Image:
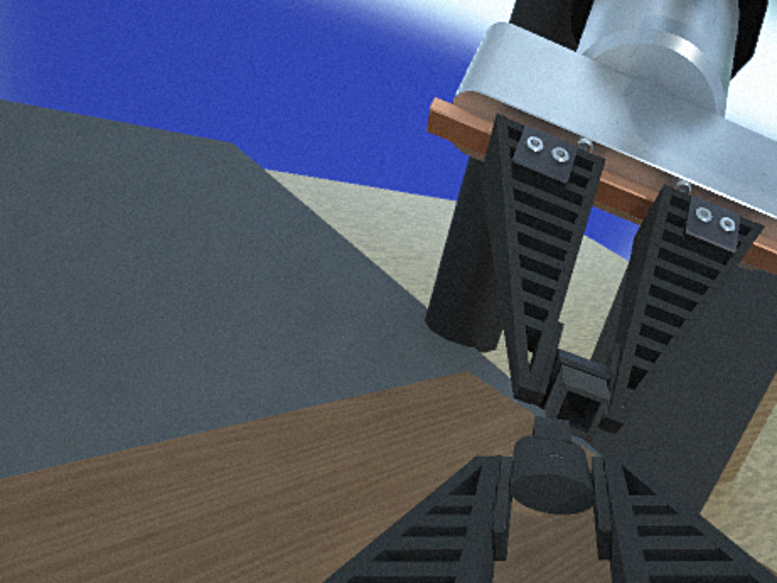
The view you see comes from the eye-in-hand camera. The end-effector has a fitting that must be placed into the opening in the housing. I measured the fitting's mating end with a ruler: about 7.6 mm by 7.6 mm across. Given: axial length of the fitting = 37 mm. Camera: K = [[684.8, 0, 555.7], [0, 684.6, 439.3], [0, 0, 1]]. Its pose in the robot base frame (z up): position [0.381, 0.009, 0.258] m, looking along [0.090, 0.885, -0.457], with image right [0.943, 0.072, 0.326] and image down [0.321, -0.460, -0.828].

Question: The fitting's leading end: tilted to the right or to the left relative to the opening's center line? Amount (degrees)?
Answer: left, 1°
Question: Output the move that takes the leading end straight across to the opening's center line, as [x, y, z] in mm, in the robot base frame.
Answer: [6.4, 0.7, 3.0]
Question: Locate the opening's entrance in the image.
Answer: x=577, y=412
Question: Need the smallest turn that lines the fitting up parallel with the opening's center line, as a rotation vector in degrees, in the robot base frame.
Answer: [6, 0, 1]
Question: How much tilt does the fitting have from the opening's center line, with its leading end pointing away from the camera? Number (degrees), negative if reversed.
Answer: 6
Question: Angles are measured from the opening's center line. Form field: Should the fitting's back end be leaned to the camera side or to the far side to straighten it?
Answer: The back end should be leaned 6° to the far side.
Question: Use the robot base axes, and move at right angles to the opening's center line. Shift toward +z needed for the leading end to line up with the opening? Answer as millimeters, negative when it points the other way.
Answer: 3.0
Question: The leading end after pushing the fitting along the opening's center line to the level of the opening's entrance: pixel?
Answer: x=548, y=415
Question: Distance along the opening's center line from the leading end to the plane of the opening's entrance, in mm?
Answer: 11.6 mm
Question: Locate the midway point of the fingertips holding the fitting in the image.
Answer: x=552, y=470
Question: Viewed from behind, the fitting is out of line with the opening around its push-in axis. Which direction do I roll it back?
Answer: Clockwise
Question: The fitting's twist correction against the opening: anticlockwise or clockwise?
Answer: The twist correction is clockwise.
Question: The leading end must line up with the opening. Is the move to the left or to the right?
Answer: right
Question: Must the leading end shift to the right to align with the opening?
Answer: yes
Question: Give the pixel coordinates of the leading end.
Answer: x=549, y=433
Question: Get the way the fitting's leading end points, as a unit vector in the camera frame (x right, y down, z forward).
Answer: [-0.03, -0.30, 0.95]
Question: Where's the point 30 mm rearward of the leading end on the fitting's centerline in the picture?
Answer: x=552, y=480
